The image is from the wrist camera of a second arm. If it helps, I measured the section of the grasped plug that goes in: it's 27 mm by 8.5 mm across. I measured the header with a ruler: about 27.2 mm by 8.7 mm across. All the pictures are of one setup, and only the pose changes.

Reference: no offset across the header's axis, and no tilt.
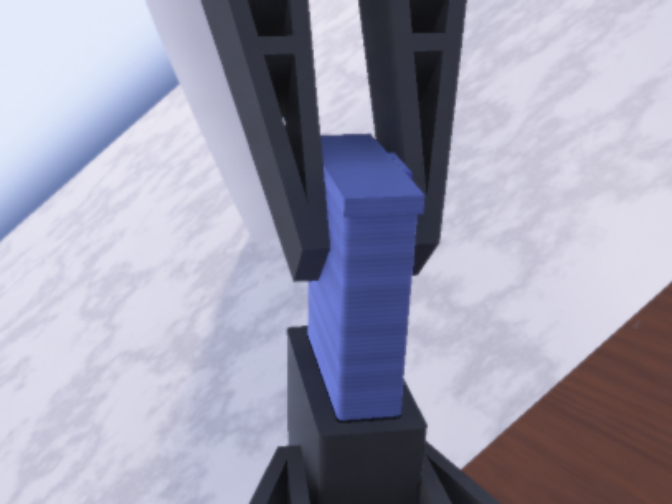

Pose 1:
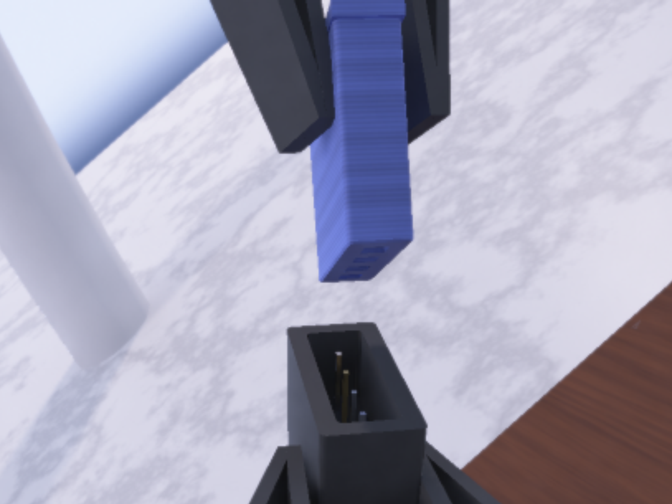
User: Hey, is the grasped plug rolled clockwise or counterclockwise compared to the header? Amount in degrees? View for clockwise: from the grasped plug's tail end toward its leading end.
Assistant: 1 degree clockwise
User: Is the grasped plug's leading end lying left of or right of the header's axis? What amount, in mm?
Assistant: 0.9 mm right
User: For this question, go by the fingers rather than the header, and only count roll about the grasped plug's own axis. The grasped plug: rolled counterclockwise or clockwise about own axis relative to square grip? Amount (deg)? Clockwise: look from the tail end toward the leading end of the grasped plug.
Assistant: 23 degrees clockwise
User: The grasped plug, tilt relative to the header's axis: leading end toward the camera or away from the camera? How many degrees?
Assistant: 31 degrees toward

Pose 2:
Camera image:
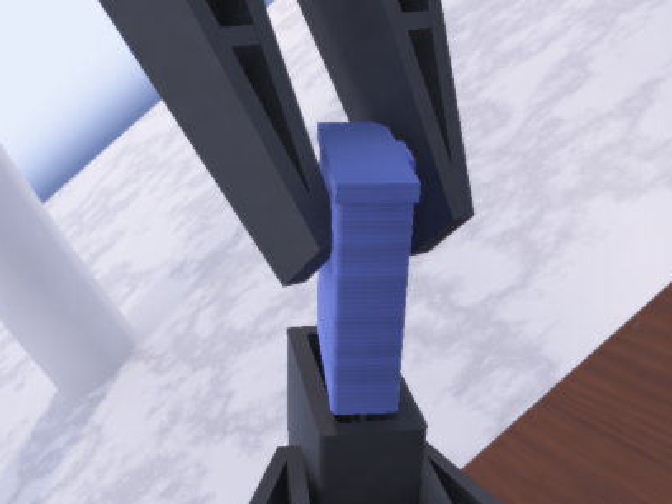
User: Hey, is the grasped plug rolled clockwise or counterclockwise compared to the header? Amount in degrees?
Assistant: 5 degrees clockwise
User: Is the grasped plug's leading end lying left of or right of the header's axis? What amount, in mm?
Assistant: 0.4 mm right
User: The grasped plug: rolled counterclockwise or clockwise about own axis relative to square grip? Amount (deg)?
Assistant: 29 degrees clockwise
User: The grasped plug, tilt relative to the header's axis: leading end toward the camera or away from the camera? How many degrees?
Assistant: 0 degrees

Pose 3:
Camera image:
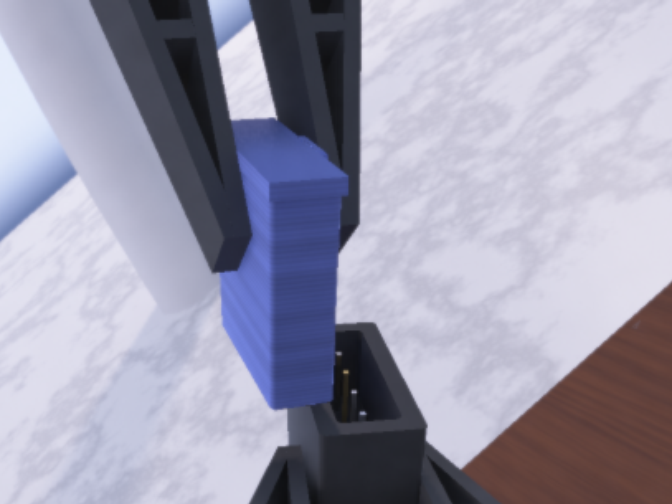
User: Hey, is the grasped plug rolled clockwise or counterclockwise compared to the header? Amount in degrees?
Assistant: 10 degrees counterclockwise
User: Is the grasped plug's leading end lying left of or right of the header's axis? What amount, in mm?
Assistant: 10.9 mm left
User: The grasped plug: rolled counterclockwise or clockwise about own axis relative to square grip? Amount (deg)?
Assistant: 0 degrees
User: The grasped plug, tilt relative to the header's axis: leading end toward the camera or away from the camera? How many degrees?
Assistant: 0 degrees

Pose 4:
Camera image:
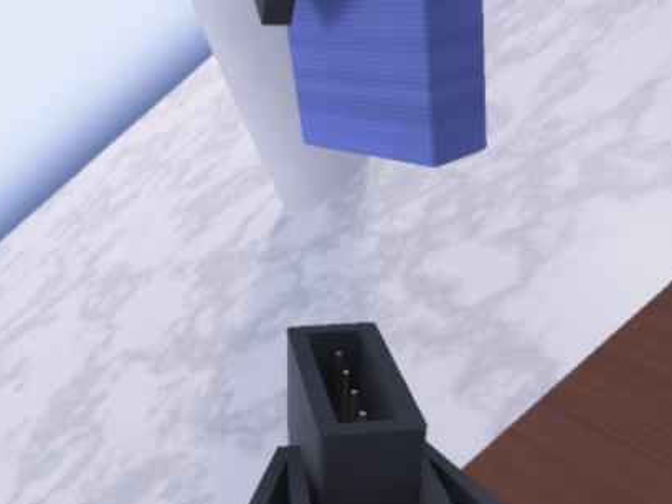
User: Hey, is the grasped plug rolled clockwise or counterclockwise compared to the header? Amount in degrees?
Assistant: 26 degrees counterclockwise
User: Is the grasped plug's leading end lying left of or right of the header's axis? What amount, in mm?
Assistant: 3.6 mm right
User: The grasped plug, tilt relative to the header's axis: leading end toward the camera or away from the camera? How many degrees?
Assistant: 0 degrees

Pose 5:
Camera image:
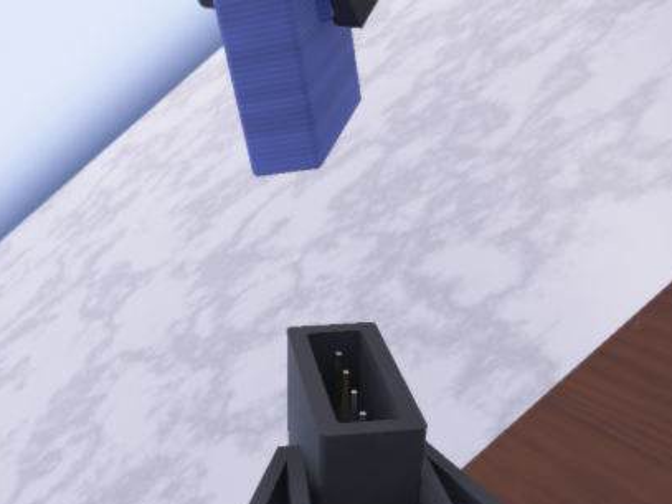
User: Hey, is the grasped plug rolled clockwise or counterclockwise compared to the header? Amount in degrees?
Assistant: 22 degrees clockwise
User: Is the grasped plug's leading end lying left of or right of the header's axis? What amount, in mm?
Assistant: 5.9 mm left
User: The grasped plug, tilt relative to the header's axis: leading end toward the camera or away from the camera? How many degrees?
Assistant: 2 degrees away
